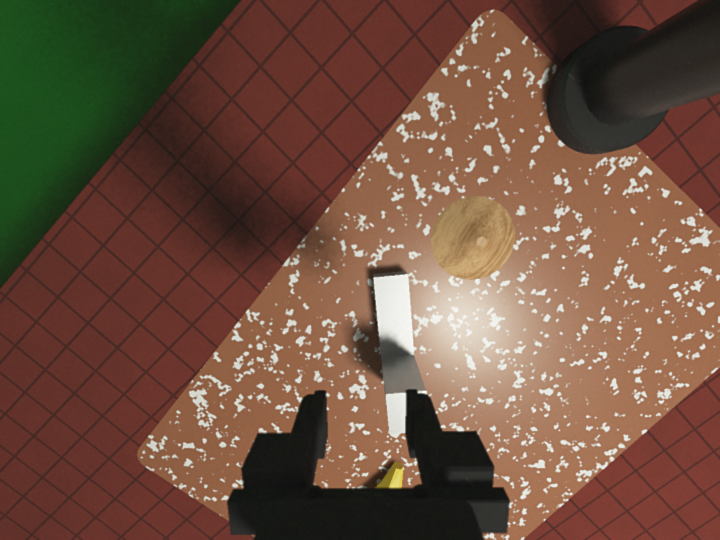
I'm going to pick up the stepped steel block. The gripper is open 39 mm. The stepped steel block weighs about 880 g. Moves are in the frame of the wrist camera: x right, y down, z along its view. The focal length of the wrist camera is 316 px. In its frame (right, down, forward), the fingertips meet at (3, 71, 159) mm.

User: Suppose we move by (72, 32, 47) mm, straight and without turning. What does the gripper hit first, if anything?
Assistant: Nothing

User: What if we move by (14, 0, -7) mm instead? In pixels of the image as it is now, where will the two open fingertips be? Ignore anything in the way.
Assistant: (354, 418) and (435, 417)

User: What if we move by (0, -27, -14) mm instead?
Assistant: (324, 366) and (409, 365)

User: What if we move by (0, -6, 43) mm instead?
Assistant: (334, 372) and (395, 371)

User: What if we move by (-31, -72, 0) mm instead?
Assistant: (266, 268) and (344, 267)

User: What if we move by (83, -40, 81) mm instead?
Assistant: (447, 312) and (498, 311)

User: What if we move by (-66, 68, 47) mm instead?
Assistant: (234, 484) and (293, 484)

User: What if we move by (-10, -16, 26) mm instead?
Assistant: (314, 364) and (380, 363)
